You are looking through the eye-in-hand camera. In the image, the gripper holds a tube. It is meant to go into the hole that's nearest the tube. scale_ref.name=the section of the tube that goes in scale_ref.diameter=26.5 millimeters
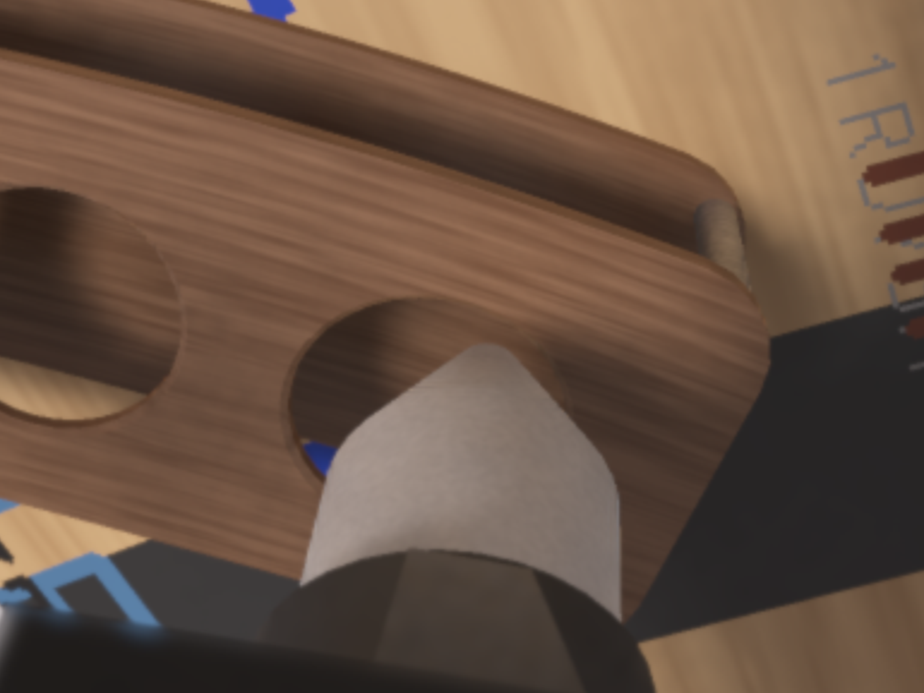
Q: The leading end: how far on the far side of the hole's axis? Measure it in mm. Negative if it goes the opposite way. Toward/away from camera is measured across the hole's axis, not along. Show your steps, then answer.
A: Leading end at [487, 370], hole at [425, 424]
Gap along the axis ≈ 0.2 mm
Pushed straight in, it lands at [487, 369]
Its miss has a component of 62.5 px toward the camera
Scale that way ≈ 7.94 px/mm
Offset = 62.5 / 7.94 = 7.9 mm
Answer: -7.9
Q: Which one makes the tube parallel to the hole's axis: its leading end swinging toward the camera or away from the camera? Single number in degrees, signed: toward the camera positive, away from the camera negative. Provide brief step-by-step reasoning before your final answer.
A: If it were straight, the tube would be seen about 32° from end-on
It's seen about 33° from end-on
Its back end leans 33 - 32 = 1° away from the camera, so its leading end points toward the camera
Answer: -1
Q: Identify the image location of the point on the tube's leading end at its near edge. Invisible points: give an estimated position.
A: [491, 343]
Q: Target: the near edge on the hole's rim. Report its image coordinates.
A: [442, 303]
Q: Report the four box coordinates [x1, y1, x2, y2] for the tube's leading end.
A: [455, 343, 519, 397]
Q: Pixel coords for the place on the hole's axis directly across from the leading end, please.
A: [425, 425]
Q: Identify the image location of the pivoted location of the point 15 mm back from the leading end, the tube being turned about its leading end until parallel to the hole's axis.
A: [477, 453]
